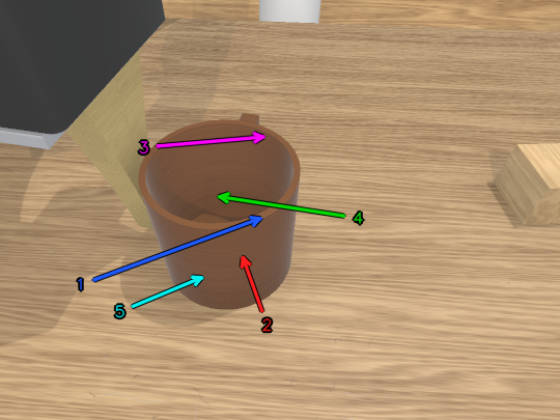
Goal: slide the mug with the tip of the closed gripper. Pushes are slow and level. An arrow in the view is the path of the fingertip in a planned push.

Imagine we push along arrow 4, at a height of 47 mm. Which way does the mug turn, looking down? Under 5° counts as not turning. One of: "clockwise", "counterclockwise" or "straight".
straight
